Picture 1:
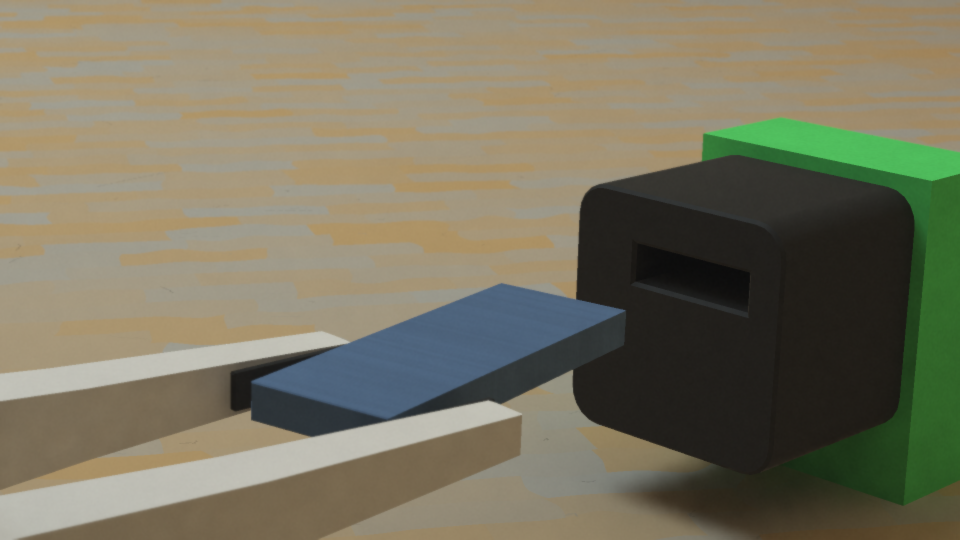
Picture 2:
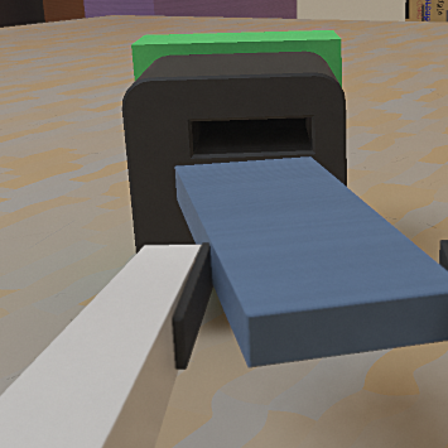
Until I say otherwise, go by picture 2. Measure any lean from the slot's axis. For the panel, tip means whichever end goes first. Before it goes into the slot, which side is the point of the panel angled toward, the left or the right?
It's angled toward the left.

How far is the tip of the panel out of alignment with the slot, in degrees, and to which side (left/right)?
11.4 degrees, left

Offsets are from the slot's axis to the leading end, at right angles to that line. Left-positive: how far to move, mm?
-1 mm

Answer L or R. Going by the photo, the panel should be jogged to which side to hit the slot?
R

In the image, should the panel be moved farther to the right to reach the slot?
Yes
